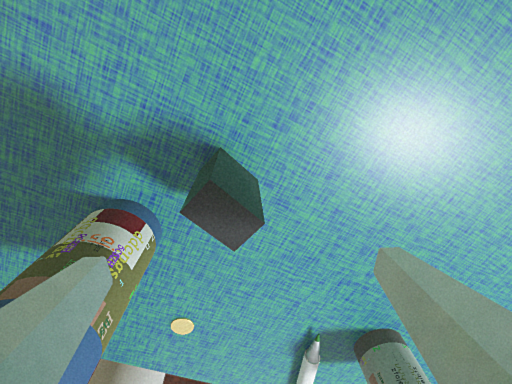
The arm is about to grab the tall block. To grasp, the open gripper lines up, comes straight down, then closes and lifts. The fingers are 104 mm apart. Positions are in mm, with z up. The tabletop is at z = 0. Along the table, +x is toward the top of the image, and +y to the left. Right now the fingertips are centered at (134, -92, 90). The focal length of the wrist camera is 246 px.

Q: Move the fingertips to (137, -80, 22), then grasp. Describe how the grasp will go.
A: It's held firmly, and lifts cleanly.

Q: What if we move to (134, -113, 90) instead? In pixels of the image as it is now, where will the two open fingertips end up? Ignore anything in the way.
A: (166, 267) and (427, 258)
